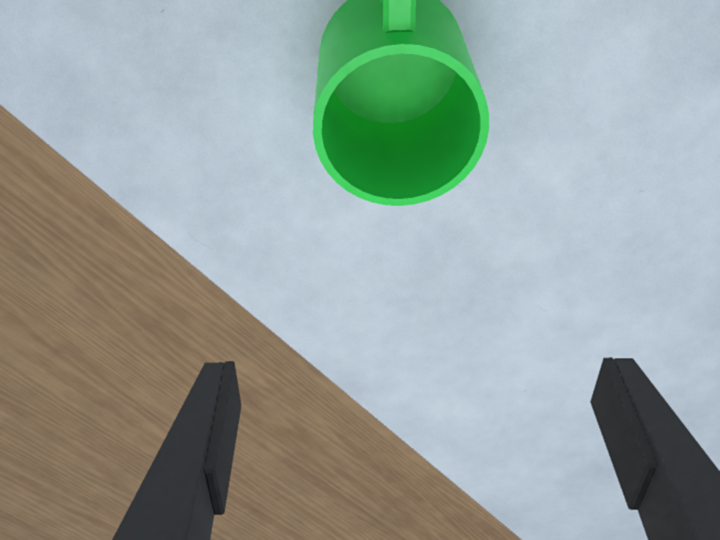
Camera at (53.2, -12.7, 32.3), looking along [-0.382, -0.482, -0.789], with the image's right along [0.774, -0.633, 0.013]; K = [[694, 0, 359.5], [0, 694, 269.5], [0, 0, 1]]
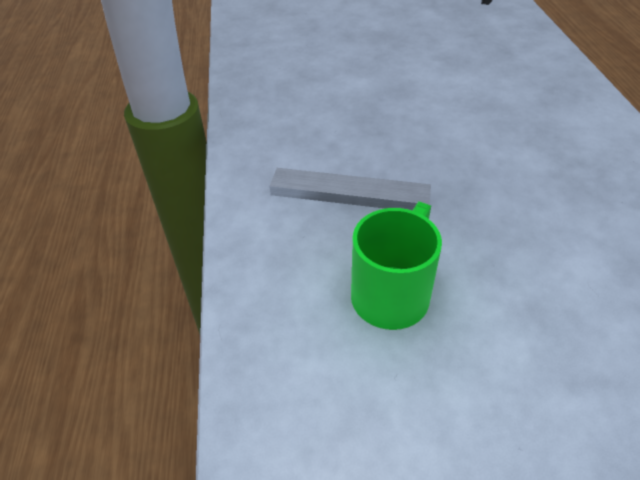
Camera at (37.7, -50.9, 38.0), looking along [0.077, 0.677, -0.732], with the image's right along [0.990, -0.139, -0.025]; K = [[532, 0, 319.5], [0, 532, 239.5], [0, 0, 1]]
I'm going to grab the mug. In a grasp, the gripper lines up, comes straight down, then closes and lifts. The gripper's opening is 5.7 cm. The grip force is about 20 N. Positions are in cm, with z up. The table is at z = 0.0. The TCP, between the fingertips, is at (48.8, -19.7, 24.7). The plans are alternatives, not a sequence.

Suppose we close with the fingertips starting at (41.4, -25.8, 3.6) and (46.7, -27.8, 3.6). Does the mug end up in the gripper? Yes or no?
No

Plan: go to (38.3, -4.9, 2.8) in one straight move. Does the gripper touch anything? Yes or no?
No

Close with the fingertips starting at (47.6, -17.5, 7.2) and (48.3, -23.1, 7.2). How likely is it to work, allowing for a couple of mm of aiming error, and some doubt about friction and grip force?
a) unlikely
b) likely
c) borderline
c

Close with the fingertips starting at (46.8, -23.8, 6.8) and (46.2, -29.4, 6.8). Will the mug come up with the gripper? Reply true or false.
true

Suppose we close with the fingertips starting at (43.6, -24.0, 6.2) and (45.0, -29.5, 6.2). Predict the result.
A finger hits the mug on the way in.

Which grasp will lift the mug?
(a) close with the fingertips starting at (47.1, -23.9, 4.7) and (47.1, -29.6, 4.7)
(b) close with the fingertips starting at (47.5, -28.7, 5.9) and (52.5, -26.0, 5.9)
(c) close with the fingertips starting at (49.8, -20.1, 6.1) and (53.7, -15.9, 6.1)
(a)

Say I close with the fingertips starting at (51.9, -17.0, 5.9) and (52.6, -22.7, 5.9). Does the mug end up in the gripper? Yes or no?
No
